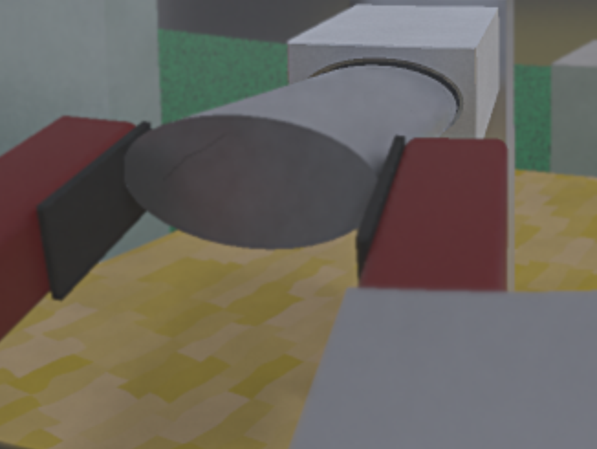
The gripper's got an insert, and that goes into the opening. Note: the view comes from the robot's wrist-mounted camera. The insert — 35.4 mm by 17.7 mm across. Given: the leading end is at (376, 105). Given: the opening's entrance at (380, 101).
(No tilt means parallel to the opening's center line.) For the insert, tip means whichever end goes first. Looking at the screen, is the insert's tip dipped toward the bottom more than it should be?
Yes
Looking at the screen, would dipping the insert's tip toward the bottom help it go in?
No
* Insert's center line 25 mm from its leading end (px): (351, 120)
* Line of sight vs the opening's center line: 16.9°
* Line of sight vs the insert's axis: 13.1°
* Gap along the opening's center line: 4.2 mm
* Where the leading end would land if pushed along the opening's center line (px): (380, 101)
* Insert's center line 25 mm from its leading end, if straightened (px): (351, 133)
